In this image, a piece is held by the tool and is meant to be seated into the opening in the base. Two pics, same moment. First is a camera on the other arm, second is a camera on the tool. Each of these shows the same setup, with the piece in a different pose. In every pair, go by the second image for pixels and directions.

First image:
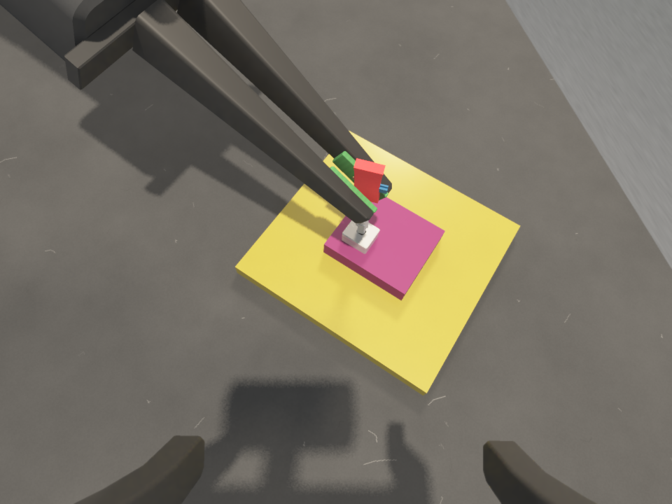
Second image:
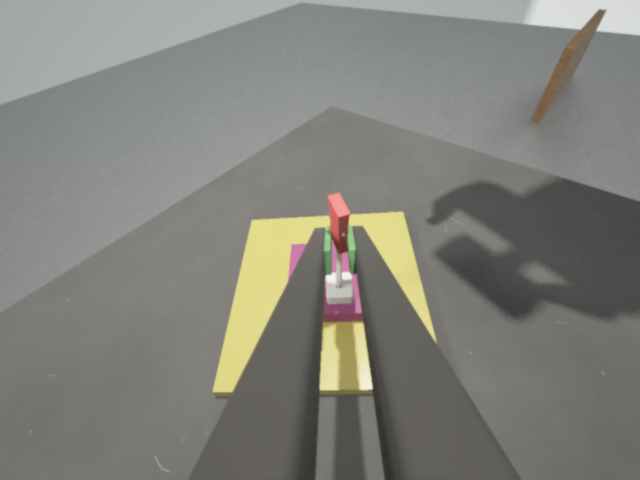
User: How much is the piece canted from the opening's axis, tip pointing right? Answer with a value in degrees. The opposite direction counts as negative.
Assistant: -2
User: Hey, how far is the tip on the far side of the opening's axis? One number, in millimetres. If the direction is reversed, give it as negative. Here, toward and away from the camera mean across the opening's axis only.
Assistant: 0.0
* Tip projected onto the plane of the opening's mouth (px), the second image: (339, 284)
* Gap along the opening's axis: 0.2 mm

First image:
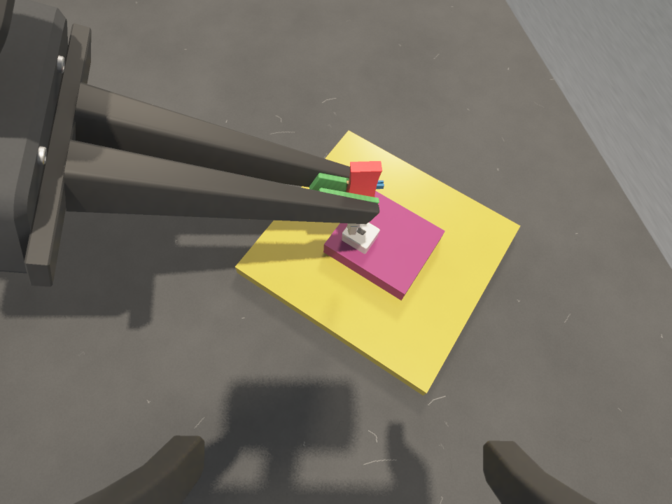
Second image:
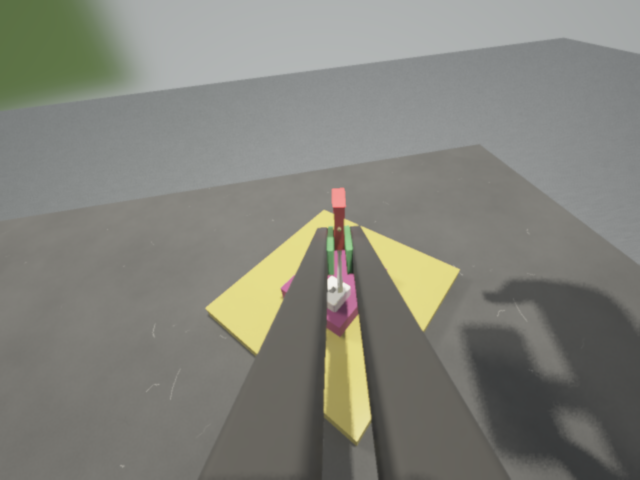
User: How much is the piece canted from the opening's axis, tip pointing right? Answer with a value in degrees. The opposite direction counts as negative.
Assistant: -1
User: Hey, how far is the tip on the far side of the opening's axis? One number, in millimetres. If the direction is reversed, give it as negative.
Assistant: -5.5
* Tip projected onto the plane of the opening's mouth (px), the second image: (340, 298)
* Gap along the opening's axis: 6.8 mm
